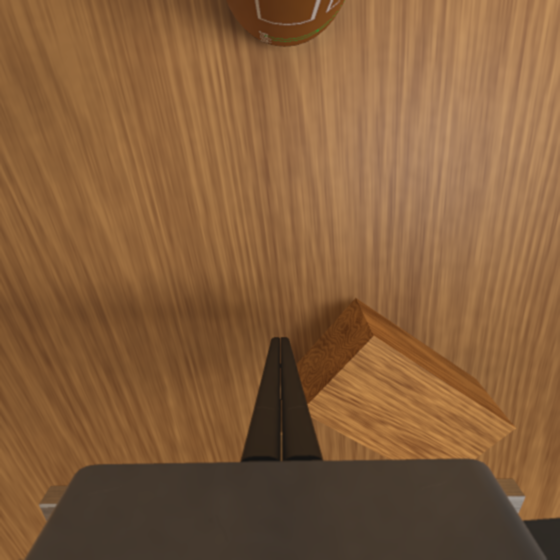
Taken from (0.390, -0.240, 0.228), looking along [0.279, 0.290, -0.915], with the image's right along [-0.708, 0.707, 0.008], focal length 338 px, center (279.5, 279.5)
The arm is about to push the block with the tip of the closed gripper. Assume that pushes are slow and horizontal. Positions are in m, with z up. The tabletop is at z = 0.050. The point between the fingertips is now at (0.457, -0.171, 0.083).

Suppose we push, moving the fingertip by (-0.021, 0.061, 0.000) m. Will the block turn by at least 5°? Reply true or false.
true
